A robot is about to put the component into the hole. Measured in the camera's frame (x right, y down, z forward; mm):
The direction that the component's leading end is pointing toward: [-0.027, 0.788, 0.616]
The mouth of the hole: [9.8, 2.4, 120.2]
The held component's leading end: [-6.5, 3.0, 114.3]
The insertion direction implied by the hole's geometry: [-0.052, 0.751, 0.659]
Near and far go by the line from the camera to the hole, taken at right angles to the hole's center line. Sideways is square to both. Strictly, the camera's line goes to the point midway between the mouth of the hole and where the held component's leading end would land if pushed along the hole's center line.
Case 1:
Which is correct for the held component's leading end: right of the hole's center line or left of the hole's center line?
left

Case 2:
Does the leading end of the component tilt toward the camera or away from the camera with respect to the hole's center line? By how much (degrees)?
3° toward

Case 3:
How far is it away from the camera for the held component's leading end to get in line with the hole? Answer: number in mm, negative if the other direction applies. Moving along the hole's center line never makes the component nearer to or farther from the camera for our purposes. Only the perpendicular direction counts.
6.0
